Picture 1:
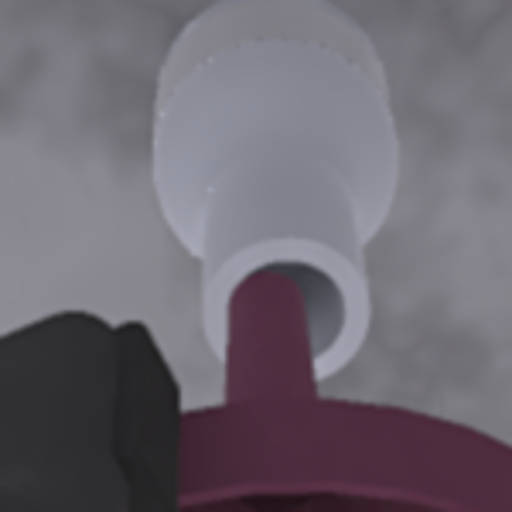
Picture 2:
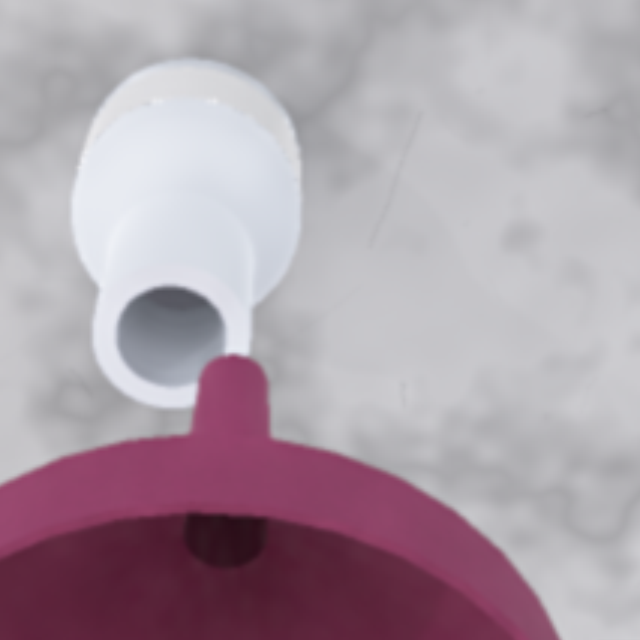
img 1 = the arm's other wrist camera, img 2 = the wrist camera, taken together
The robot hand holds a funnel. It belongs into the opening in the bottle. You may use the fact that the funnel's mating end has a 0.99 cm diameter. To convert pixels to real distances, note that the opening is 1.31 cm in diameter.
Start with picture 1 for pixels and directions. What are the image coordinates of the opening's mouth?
(286, 314)

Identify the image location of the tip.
(266, 306)

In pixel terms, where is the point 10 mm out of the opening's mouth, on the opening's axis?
(289, 359)

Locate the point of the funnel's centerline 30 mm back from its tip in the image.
(274, 465)

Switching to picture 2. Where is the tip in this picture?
(233, 385)

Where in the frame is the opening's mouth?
(171, 337)

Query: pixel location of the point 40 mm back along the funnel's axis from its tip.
(222, 578)

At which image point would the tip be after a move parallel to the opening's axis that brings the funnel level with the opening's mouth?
(235, 342)

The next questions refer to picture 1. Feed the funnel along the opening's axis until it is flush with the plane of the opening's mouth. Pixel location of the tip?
(263, 256)

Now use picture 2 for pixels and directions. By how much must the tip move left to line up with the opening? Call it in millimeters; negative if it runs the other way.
7.5

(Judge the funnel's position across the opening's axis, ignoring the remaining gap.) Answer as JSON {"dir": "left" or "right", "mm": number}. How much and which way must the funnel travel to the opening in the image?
{"dir": "left", "mm": 7.5}

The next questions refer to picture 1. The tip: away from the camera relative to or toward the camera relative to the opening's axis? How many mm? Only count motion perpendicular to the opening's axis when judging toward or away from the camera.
Toward, 7.2 mm

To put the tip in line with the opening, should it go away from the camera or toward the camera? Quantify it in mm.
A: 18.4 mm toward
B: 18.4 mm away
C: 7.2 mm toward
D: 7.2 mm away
D

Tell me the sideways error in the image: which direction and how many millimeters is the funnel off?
Left, 2.0 mm

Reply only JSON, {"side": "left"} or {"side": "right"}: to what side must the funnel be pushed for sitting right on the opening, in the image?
{"side": "right"}
